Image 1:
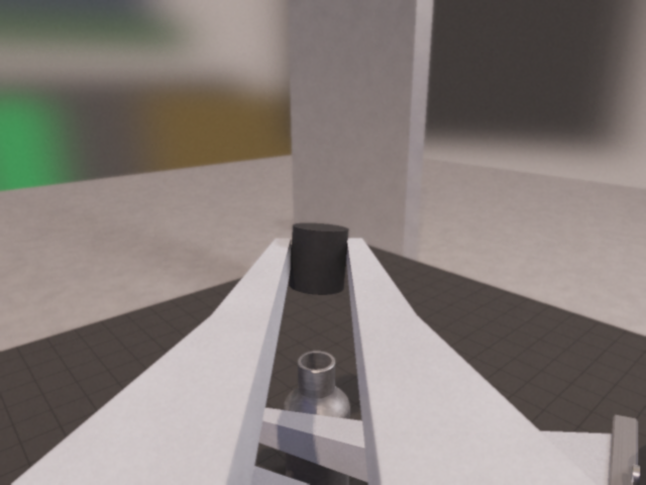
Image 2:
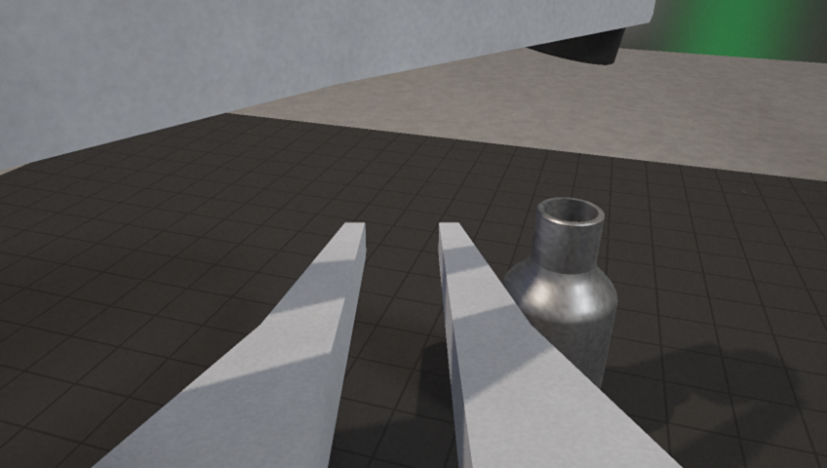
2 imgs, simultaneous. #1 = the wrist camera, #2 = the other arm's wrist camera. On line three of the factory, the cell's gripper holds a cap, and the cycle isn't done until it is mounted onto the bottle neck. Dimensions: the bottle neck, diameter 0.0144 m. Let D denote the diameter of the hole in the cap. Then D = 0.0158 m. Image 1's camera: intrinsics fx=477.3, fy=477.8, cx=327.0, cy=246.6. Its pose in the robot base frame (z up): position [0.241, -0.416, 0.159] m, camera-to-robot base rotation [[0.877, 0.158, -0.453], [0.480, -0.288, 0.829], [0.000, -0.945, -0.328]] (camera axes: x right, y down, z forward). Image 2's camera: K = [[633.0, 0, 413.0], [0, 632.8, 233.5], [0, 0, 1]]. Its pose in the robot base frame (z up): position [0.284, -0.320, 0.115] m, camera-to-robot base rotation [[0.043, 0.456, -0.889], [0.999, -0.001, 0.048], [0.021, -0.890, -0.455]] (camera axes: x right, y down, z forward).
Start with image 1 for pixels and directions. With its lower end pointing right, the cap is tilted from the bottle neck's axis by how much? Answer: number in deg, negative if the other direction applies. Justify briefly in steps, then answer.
Lower end at (316, 287)
20 mm back along its center line: (320, 229)
If it were straight, that would be at (315, 230)
The difference has a component of 4.9 px right
At about 3.04 px/mm, that's 4.9 / 3.04 = 1.6 mm
Its rear end leans asin(1.6 / 20) = 5° that way, so its lower end points left
Answer: -5

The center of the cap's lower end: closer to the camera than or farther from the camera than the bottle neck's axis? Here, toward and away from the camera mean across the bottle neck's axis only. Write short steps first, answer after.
Image 1: lower end at (316, 287), bottle neck at (316, 360)
Image 2: lower end at (562, 51), bottle neck at (570, 210)
Let g be the gap along the axis, d the offset away from image 1's camera, and s the offset to the right in image 1
s ≈ 0.2 mm
In image 1 it looks 24.3 mm out along the axis: 0.84 g + 0.54 d = 24.3
In image 2 it looks -5.5 mm across the axis (right is positive): 0.66 d + 0.75 s = -5.5
Solving: g = 34.4 mm, d = -8.6 mm
Answer: closer

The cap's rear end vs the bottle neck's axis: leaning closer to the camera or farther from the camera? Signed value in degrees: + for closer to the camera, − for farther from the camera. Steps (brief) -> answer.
If it were straight, the cap would be seen about 66° from end-on
It's seen about 75° from end-on
Its rear end leans 75 - 66 = 9° farther from the camera, so its lower end points closer to the camera
Answer: -9

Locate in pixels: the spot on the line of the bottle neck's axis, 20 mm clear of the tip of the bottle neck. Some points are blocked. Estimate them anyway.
(316, 313)

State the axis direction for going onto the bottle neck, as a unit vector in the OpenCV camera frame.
[0.00, 0.94, 0.33]

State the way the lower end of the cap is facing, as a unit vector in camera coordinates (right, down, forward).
[-0.08, 0.98, 0.18]

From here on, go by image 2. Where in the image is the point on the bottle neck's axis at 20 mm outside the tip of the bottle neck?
(583, 119)

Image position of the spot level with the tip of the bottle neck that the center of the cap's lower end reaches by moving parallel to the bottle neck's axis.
(541, 219)

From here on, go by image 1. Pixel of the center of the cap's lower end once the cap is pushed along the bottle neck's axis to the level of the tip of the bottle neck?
(317, 373)
